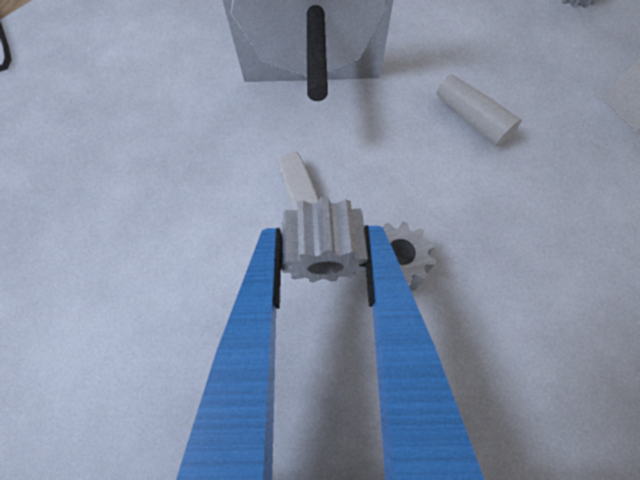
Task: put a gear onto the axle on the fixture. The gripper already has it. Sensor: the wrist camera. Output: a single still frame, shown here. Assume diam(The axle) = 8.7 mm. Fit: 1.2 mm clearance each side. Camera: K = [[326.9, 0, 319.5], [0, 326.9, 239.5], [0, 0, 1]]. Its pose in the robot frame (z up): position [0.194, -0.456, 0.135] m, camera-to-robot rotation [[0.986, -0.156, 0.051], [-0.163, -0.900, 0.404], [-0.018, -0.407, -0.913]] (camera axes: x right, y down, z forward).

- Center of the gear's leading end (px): (322, 219)
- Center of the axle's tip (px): (317, 94)
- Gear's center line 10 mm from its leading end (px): (323, 247)
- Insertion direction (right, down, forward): [-0.02, -0.91, 0.41]
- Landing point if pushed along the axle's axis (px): (318, 89)
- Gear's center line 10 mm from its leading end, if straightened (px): (322, 247)

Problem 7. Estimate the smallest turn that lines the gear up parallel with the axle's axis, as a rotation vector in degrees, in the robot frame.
[2, 0, -2]

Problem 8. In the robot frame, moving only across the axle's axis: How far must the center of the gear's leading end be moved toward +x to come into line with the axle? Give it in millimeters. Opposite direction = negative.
-1

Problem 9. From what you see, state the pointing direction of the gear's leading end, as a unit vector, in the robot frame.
[0.11, 0.99, -0.03]

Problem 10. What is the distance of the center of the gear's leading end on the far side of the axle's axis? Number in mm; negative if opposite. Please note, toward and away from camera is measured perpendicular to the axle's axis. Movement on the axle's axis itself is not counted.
-2

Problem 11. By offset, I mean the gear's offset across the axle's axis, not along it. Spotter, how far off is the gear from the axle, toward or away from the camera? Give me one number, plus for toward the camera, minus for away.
+2 mm

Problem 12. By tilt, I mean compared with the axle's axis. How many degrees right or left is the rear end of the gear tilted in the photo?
2.1° right.

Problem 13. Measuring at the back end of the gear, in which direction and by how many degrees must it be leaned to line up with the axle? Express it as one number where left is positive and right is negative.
+2.1°

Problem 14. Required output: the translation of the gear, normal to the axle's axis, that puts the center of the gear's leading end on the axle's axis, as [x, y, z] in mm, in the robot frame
[-0.5, 0.1, -2.4]

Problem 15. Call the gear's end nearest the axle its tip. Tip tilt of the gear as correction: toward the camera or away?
As correction, the tip should be tilted 1.9° toward the camera.

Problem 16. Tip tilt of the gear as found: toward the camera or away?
As found, the tip is tilted 1.9° away from the camera.
